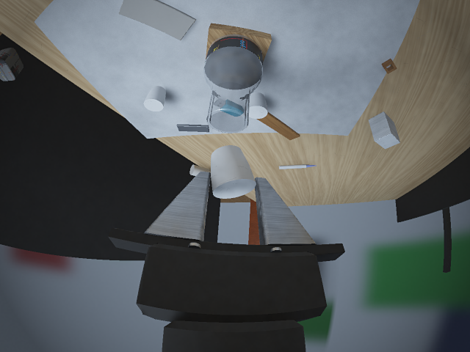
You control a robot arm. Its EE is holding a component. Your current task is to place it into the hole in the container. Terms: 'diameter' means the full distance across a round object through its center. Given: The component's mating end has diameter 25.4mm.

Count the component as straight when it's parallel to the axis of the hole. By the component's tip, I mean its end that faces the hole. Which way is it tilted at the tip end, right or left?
left
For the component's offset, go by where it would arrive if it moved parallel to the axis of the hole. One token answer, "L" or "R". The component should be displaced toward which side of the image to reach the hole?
L
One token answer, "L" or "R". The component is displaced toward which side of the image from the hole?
R
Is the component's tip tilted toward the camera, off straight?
No.
